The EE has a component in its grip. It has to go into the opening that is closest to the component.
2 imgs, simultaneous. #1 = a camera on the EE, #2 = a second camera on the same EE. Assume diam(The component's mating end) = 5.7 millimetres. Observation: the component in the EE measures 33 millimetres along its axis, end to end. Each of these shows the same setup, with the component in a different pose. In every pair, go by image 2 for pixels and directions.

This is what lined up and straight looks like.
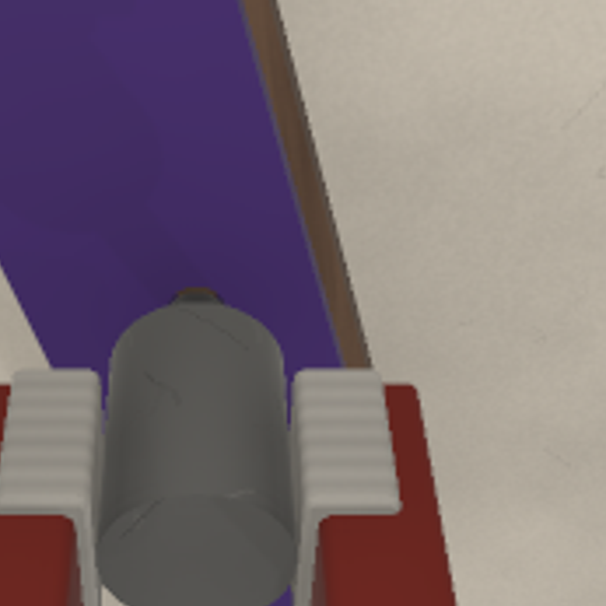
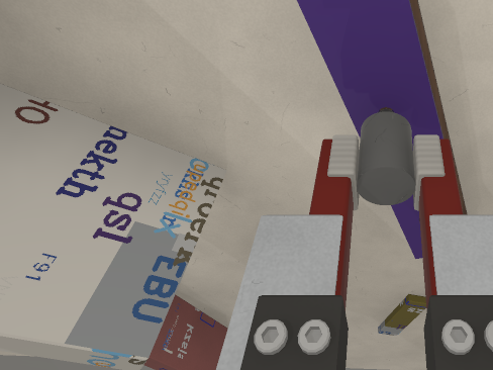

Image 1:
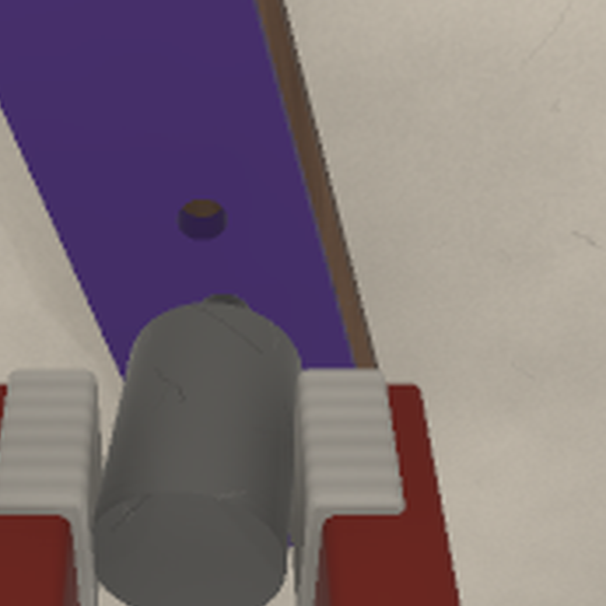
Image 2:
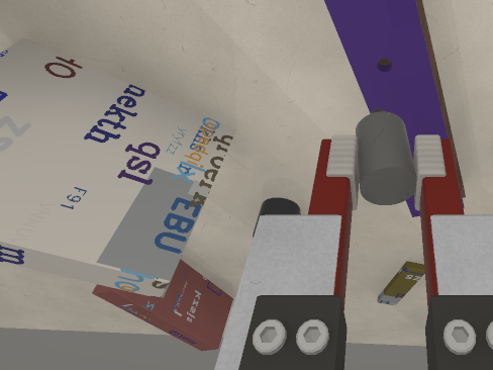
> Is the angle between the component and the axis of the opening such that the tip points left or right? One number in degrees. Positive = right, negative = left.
-6

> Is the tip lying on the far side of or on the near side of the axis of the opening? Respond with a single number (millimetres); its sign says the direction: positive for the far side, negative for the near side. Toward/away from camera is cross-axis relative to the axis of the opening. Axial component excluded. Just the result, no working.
5

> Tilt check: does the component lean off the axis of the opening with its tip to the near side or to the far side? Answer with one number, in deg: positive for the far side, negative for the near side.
0

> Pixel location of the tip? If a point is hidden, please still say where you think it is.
(378, 115)

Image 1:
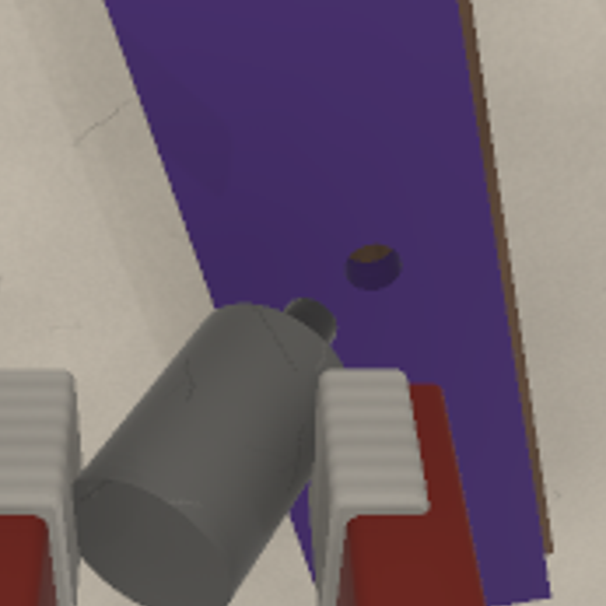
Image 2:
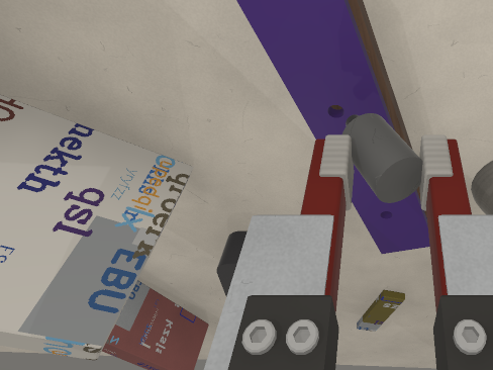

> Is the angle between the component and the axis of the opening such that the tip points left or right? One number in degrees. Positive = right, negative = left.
-28

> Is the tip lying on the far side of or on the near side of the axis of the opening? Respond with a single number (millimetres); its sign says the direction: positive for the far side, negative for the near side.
-2

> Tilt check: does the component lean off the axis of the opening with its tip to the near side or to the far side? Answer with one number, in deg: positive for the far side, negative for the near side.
9

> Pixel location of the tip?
(352, 121)

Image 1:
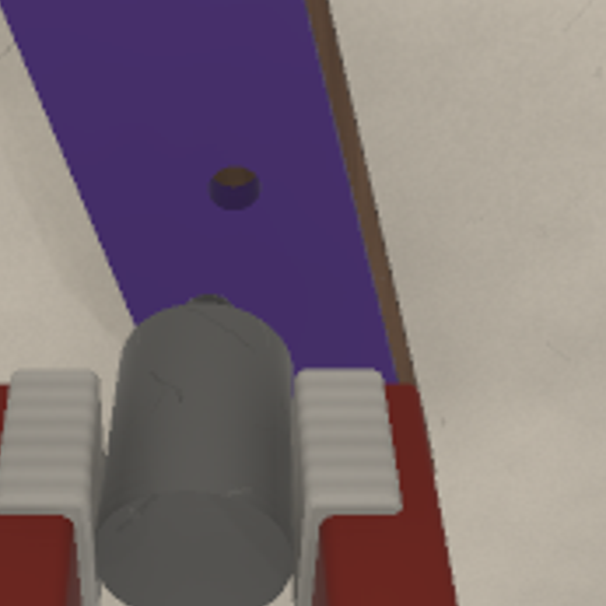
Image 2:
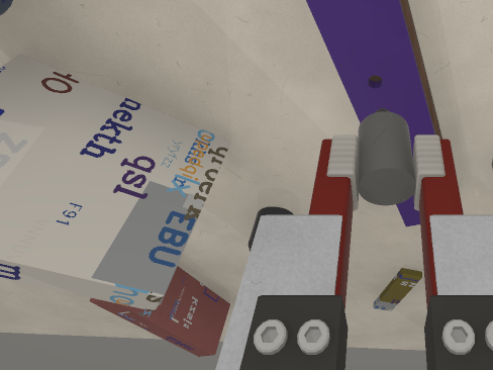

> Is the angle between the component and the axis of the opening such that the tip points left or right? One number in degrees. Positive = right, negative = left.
-3

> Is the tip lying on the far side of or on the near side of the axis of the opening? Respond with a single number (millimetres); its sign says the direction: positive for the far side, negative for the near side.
-1

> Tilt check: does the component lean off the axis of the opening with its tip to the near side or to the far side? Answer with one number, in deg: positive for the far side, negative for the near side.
-1

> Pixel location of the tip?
(382, 114)

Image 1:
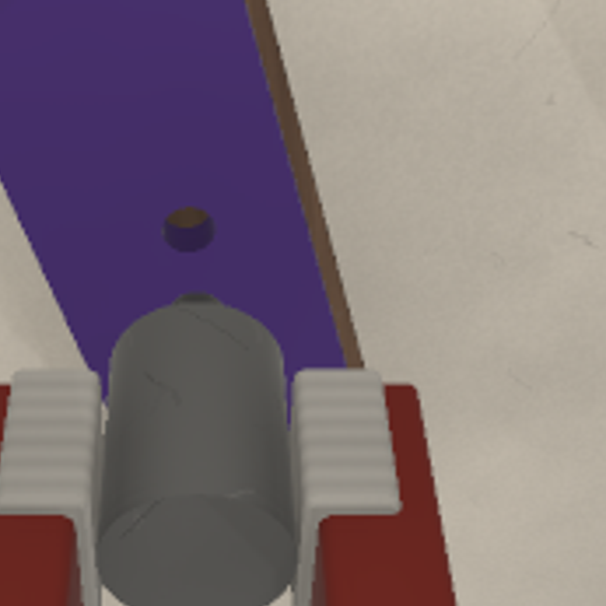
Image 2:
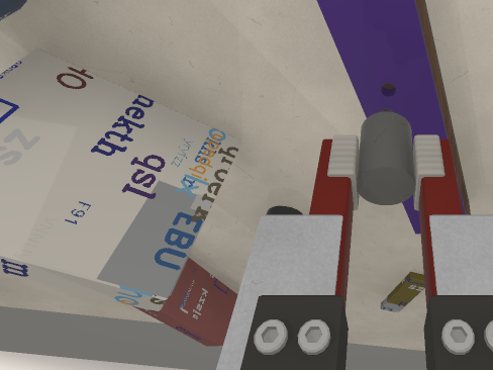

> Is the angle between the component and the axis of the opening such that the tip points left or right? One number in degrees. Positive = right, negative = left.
-3

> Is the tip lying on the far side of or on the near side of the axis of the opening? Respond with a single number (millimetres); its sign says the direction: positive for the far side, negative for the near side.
0

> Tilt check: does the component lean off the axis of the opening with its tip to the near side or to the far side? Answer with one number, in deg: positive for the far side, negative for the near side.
2

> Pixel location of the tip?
(386, 115)
